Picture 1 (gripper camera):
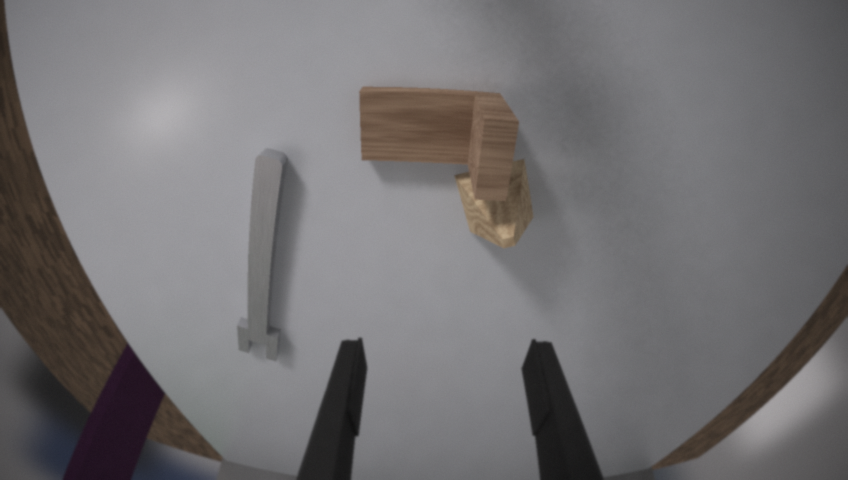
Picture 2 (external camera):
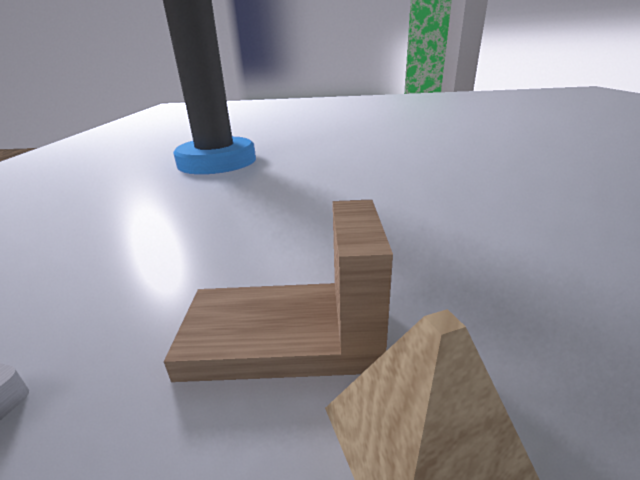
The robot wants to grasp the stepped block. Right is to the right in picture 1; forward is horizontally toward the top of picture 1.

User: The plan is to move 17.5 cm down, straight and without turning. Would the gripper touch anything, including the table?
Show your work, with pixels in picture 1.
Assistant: Path of the gripper's tip: [446, 355] to [437, 138]
Height above the table: 16.1 cm to -1.4 cm
After 10.6 cm, a finger hits the stepped block at [489, 174].
Answer: Yes.
